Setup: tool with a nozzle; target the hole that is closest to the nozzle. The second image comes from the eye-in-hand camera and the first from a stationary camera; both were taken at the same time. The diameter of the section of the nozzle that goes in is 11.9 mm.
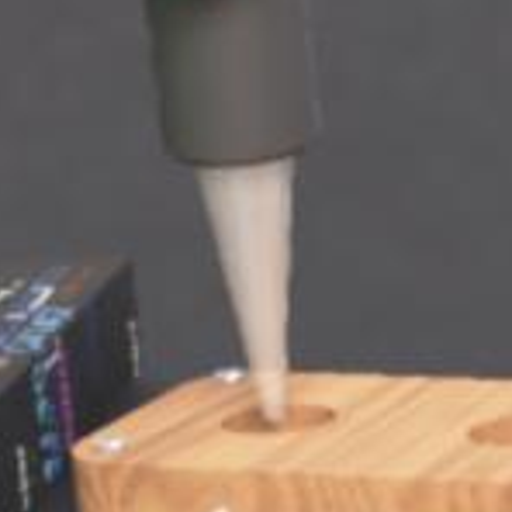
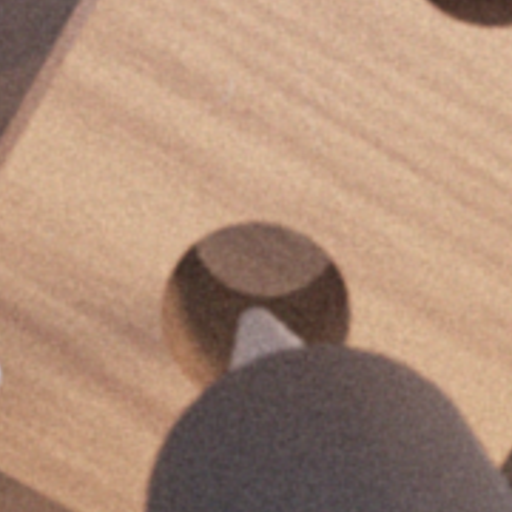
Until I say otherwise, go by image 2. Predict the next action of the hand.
Swing the nozzle's rear end 7° left, pivoting on its tip. Then guide it straight in.
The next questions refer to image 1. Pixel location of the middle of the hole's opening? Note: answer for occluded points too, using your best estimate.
[278, 418]
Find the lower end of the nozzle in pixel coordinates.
[273, 417]
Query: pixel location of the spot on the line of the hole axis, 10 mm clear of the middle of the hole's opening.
[271, 339]
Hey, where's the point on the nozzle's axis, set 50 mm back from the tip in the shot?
[227, 17]
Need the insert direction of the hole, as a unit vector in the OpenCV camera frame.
[0.07, 0.95, 0.30]
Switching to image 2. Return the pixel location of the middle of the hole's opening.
[256, 314]
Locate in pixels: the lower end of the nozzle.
[256, 324]
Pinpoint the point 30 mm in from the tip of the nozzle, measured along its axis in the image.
[305, 473]
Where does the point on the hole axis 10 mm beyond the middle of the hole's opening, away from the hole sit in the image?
[251, 351]
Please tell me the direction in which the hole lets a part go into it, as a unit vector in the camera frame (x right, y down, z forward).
[0.00, -0.22, 0.98]
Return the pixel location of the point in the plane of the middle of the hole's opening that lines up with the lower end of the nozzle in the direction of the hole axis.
[256, 323]
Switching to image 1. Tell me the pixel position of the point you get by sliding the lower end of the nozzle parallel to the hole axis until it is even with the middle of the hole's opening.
[273, 419]
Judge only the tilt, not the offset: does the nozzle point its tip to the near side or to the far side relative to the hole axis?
far side
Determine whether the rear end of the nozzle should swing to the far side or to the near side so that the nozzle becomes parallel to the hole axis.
far side
